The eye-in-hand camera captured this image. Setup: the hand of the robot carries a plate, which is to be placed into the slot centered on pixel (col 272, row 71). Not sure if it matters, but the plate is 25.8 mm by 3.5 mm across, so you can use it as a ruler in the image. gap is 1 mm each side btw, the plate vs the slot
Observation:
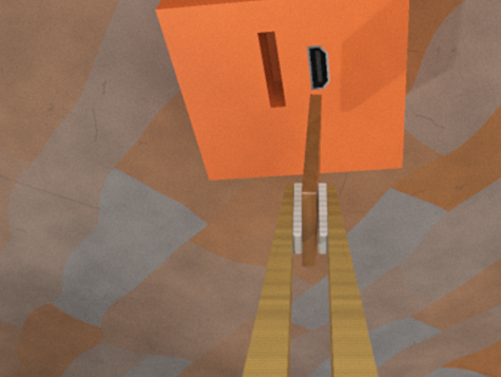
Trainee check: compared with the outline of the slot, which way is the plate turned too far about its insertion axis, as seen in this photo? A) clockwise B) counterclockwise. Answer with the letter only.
A
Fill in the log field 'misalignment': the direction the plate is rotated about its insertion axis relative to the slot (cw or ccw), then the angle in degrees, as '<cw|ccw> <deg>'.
cw 5
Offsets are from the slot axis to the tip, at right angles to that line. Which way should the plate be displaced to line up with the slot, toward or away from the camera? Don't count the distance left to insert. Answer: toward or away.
toward
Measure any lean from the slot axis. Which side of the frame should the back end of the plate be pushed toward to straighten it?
Right
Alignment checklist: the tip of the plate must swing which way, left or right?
left
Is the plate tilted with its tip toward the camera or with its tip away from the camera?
It's tilted 2° with its tip away from the camera.
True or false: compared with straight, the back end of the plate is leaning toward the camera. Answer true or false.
true
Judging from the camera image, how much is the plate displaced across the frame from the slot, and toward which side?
14.8 mm toward the right
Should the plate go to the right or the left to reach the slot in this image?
The left
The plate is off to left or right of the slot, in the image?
Right
